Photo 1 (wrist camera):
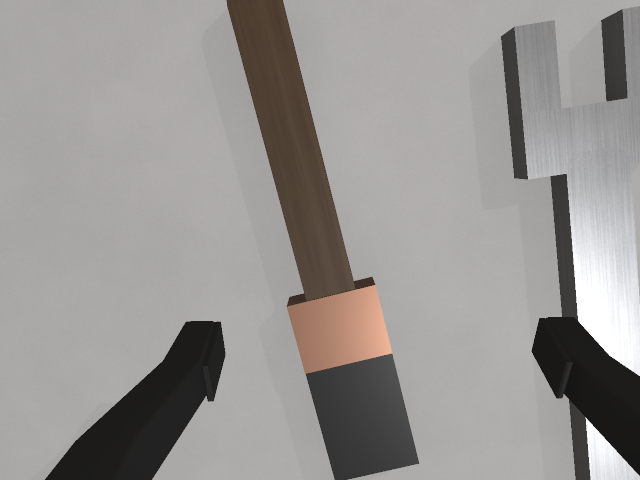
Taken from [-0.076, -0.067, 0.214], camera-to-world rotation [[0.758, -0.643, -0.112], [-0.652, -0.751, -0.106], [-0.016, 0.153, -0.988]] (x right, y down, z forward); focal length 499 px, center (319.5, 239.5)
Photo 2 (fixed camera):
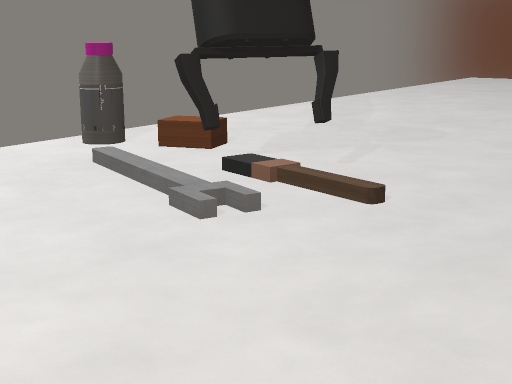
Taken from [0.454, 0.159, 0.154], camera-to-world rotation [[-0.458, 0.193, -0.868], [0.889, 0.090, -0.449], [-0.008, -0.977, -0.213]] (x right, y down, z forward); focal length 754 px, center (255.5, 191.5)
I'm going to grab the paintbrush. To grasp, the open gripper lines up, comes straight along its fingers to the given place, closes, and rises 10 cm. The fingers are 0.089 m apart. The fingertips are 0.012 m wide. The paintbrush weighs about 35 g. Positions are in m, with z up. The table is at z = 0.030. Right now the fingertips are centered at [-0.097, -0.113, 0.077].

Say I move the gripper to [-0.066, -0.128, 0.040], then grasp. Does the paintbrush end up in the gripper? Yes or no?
No

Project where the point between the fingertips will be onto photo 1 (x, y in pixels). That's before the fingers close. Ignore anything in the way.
[459, 276]

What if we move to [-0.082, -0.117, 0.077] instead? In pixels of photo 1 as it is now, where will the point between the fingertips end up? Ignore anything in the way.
[425, 313]

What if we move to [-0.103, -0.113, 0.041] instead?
[356, 311]

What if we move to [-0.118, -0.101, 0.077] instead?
[294, 351]
